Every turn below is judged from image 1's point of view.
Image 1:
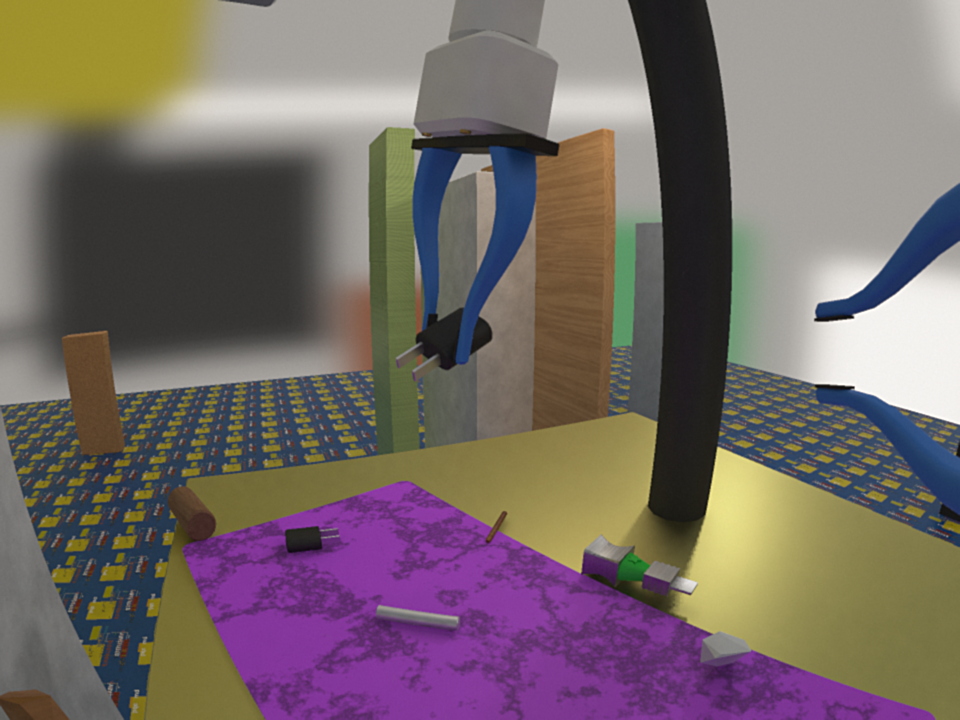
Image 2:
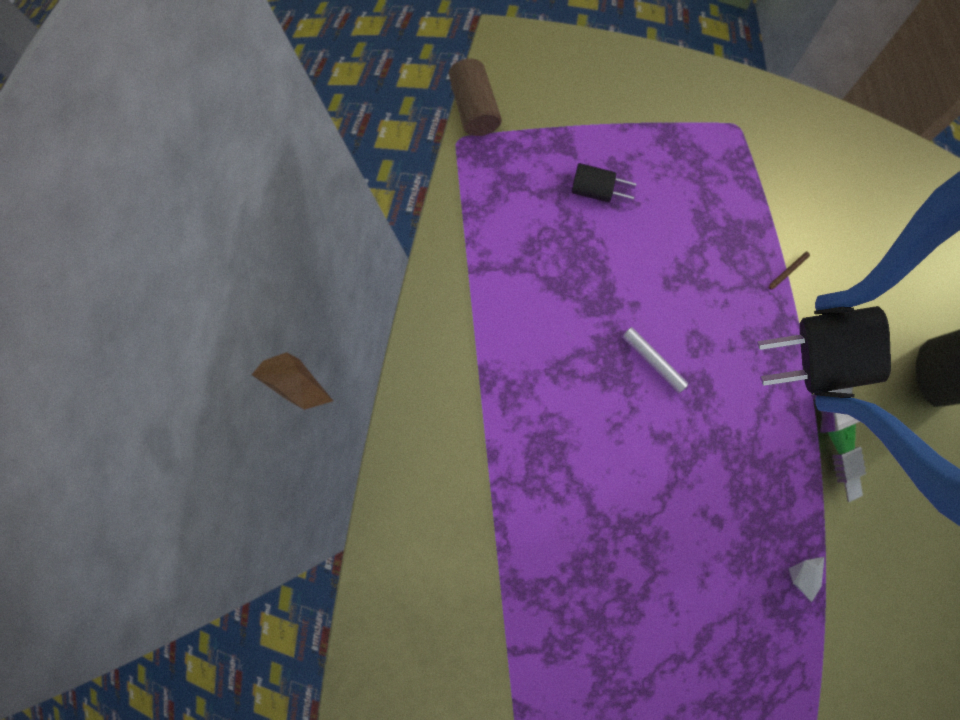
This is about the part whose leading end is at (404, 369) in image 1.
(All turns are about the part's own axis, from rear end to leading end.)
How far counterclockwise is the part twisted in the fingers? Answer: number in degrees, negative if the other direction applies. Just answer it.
-15
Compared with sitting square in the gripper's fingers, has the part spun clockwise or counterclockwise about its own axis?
clockwise
